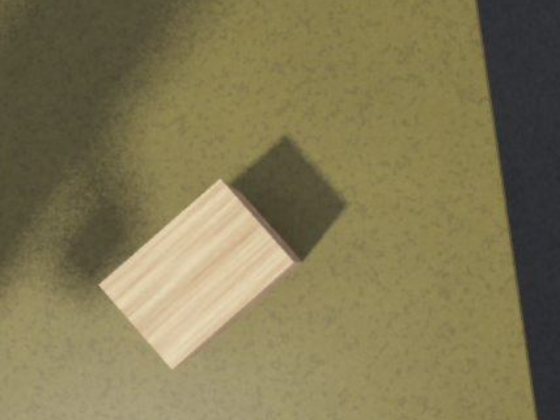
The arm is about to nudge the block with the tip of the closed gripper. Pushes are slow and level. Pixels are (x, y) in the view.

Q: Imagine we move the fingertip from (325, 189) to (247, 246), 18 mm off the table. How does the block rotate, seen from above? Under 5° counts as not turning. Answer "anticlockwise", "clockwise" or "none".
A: none
